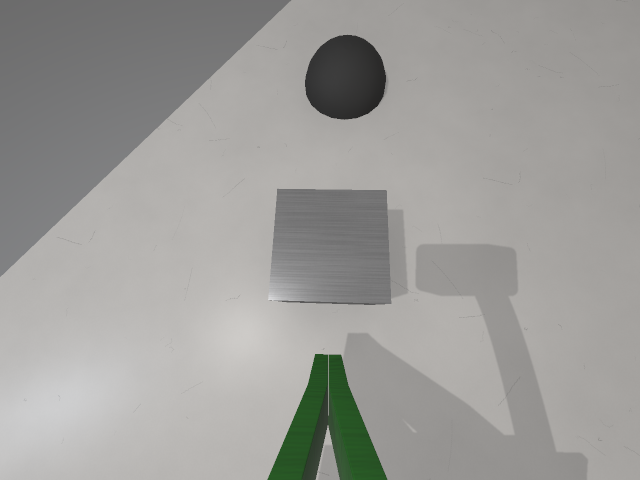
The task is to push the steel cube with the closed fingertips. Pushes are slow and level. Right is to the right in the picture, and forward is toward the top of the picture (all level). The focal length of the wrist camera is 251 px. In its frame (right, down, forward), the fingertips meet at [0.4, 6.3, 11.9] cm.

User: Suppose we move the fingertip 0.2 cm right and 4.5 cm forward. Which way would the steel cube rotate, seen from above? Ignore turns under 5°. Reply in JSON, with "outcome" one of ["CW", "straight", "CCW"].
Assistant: {"outcome": "straight"}
